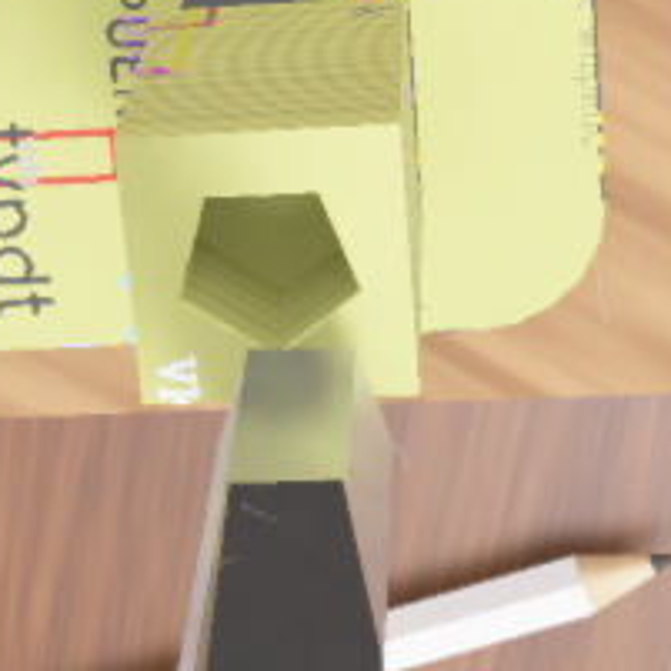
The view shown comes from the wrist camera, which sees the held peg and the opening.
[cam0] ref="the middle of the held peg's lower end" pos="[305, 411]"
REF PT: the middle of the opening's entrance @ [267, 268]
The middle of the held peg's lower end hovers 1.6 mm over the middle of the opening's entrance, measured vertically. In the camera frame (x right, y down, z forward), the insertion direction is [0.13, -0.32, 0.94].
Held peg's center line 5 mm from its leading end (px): [301, 445]
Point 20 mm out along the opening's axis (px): [246, 399]
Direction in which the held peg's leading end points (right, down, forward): [0.13, -0.32, 0.94]
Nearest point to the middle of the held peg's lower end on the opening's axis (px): [266, 277]
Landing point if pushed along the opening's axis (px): [306, 400]
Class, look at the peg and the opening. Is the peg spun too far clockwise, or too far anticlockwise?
clockwise
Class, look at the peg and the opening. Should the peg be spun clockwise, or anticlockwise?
anticlockwise
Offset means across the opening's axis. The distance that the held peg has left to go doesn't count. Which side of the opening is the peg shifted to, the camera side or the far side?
The far side, 9.8 mm.
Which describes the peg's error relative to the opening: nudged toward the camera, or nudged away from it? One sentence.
It's nudged away from the camera.
